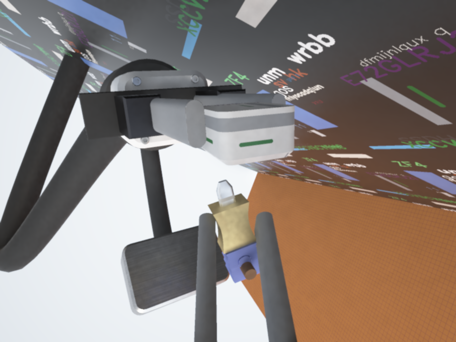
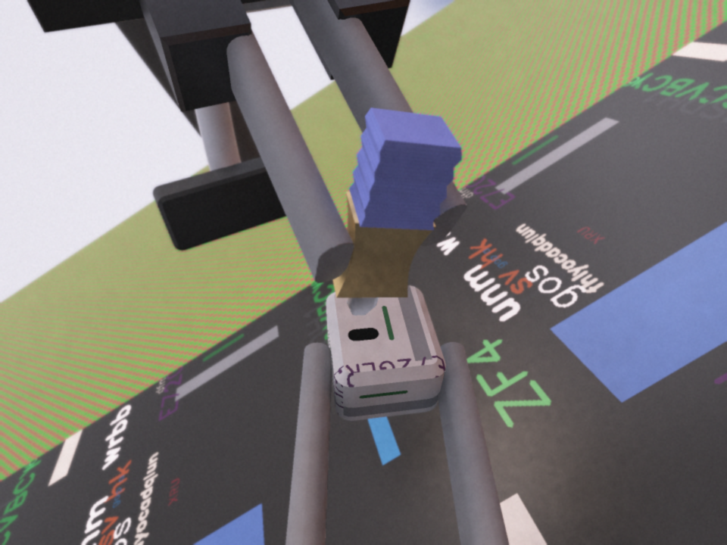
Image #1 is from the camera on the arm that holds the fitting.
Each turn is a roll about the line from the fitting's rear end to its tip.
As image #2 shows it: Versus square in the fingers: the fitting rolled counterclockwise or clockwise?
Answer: clockwise
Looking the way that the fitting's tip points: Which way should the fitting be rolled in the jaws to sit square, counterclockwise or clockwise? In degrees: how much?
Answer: counterclockwise, 15.3°
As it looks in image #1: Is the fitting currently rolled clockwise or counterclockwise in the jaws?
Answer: counterclockwise
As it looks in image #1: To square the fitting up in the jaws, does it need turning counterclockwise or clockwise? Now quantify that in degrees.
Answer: clockwise, 15.3°
